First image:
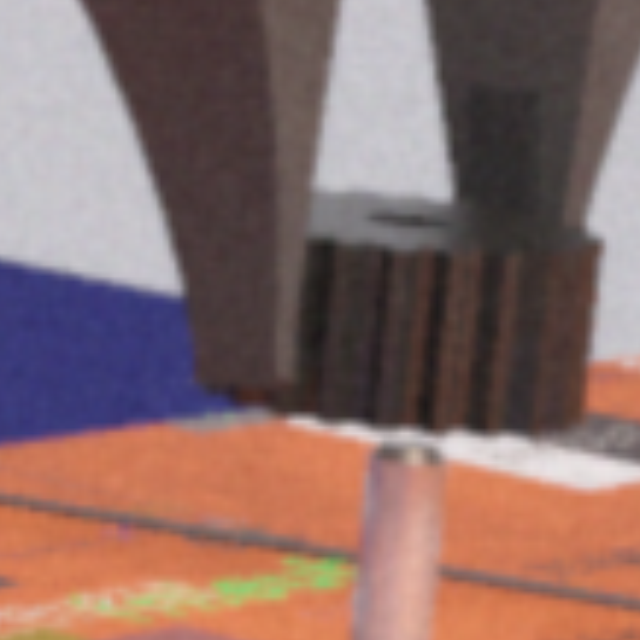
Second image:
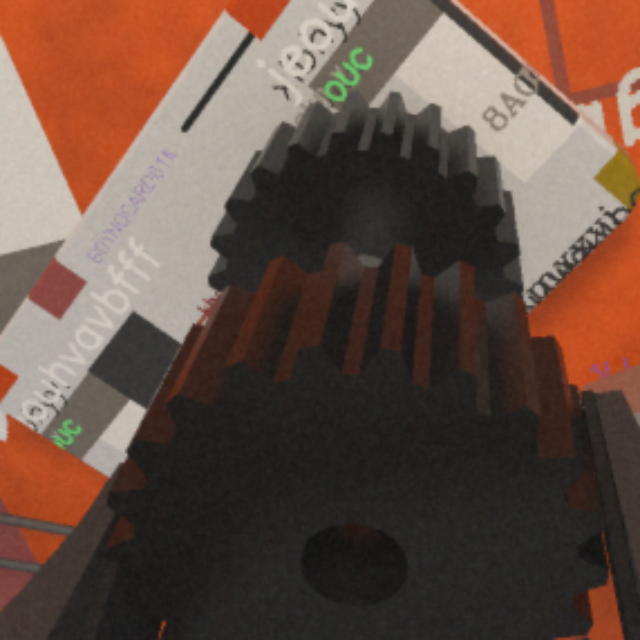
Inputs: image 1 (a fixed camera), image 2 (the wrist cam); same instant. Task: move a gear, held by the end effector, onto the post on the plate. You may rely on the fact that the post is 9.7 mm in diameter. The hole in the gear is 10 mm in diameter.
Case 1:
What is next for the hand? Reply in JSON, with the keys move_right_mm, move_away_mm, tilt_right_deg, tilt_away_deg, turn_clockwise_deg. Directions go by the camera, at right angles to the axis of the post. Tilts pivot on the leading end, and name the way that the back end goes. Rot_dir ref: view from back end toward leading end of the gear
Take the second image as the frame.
{"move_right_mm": -4.1, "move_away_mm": 0.8, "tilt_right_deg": 0, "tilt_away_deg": 0, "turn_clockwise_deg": 0}

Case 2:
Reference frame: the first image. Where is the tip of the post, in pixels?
(409, 443)

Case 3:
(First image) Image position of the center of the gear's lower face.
(388, 398)

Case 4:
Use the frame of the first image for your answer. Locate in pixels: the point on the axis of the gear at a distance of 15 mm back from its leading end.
(401, 273)

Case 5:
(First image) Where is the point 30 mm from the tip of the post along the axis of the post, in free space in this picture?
(435, 194)

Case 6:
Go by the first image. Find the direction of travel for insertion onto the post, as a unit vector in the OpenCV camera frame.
[-0.09, 0.97, 0.23]

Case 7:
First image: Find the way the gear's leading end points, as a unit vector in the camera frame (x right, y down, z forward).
[-0.09, 0.97, 0.23]

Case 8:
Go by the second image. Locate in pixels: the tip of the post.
(340, 406)

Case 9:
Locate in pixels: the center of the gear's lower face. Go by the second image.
(372, 434)

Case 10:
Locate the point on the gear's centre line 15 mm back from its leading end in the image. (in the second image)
(360, 521)

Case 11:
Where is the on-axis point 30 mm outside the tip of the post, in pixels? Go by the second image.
(304, 589)

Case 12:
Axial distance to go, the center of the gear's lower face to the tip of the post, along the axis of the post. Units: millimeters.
5.6 mm

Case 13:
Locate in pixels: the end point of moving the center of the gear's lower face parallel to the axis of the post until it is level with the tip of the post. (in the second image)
(376, 406)

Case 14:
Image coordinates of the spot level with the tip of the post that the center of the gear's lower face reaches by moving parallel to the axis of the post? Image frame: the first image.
(383, 445)
